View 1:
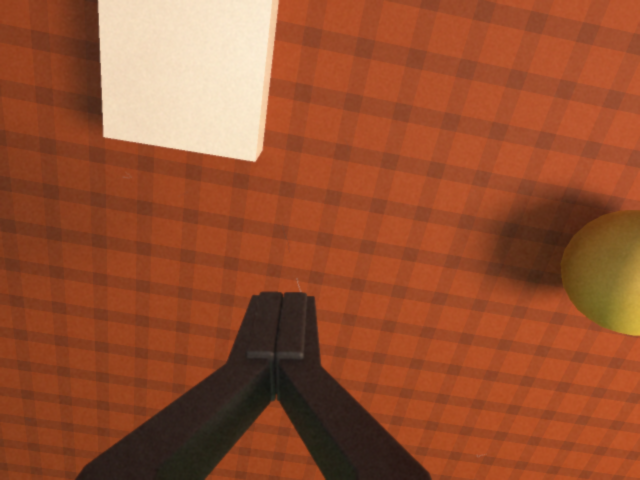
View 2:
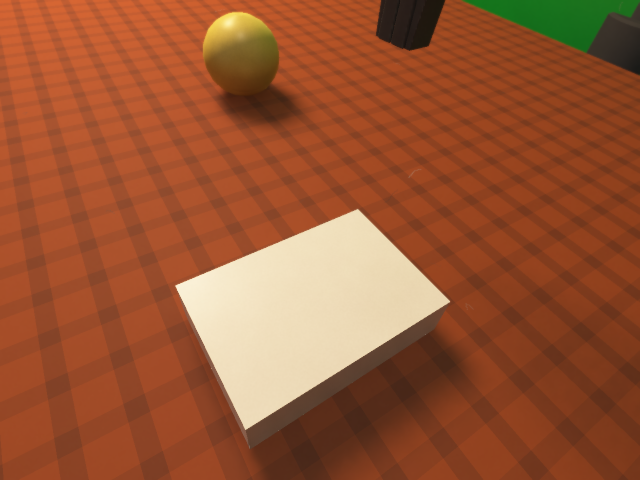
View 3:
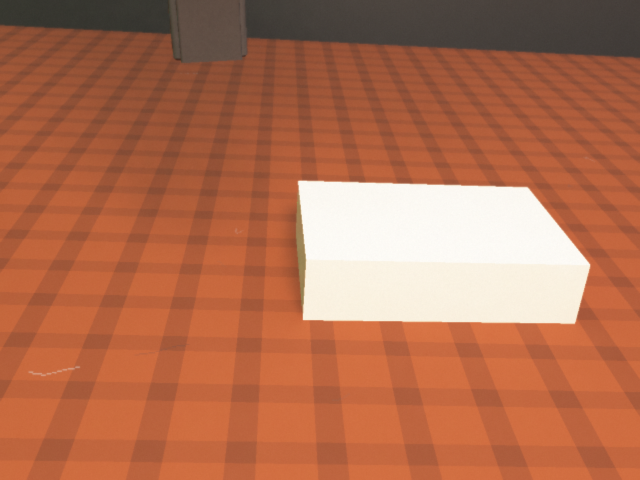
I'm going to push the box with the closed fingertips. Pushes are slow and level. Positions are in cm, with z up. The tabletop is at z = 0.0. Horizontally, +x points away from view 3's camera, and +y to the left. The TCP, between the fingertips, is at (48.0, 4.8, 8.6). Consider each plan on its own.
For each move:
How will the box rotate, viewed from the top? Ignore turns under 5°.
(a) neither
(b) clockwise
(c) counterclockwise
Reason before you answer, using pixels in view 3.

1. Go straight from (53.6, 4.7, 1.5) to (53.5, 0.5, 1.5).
Center of mass: (426, 247)
Path: (234, 225) to (358, 233)
The line of the push goes through the center of mass.
That leaves almost no lever to turn it.
Answer: a

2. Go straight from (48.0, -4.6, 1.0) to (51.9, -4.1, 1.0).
Center of mass: (426, 247)
Path: (549, 346) to (500, 275)
Looking along the push, its line passes 2.0 cm right of the center of mass.
Pushing on the right turns it counterclockwise.
Answer: c
